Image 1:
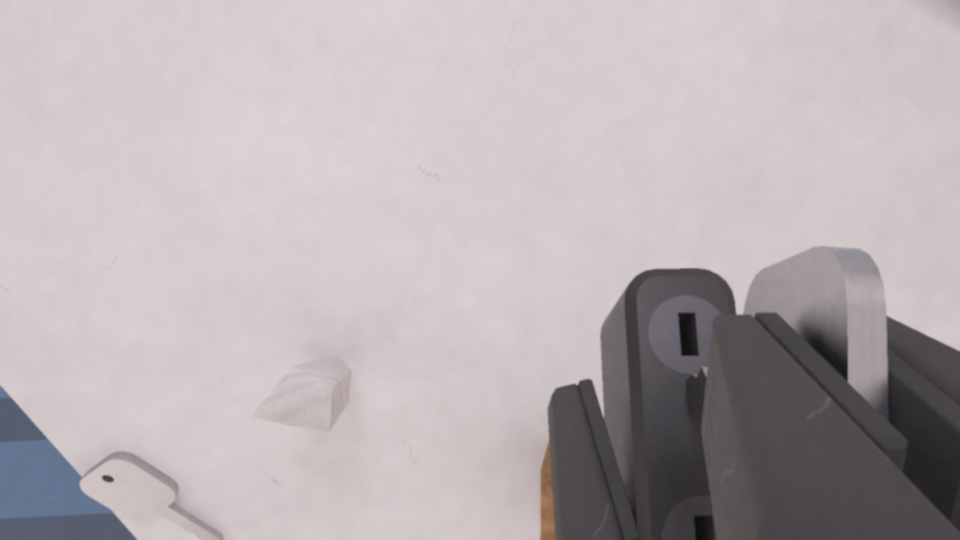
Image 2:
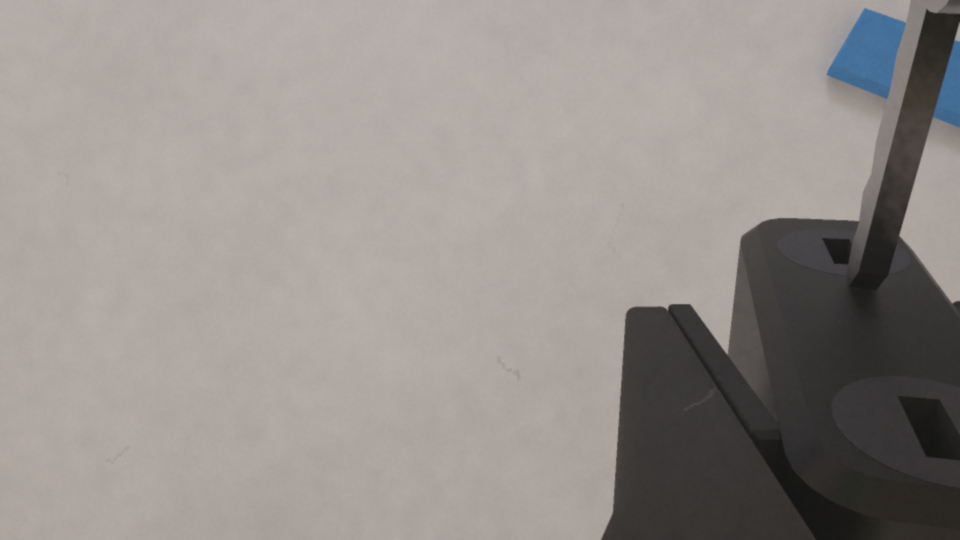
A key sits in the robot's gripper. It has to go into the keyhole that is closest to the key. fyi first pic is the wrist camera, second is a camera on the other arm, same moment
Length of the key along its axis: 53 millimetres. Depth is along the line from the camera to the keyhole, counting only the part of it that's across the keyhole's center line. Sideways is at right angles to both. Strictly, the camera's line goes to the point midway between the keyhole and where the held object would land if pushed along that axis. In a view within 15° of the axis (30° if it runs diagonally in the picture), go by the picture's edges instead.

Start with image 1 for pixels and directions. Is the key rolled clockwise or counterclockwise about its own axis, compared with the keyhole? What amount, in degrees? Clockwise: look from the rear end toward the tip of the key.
Clockwise, 4.2°

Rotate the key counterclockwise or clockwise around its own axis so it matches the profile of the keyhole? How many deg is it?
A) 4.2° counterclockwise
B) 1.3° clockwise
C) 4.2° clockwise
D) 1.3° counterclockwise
A

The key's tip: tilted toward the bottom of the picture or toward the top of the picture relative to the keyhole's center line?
Up

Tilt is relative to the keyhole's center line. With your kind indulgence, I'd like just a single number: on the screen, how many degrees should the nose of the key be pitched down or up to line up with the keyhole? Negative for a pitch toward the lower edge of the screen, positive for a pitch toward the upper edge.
-6.3°

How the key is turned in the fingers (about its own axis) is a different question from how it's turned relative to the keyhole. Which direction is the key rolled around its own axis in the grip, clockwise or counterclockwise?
Clockwise

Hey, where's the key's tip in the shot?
[693, 386]

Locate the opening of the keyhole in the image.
[688, 334]

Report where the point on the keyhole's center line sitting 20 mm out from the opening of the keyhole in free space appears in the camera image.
[724, 306]

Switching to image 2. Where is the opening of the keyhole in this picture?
[842, 251]

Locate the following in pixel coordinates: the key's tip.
[861, 282]

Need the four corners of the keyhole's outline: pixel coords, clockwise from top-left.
[821, 238], [849, 239], [864, 265], [834, 264]

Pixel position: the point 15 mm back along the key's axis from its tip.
[900, 132]

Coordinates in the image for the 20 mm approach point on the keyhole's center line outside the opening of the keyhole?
[875, 55]

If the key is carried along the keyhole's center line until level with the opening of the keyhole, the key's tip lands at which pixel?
[860, 285]

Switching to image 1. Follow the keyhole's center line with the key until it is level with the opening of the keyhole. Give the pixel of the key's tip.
[693, 387]

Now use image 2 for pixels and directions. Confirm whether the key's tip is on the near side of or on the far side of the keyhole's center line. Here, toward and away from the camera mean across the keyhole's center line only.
Near side
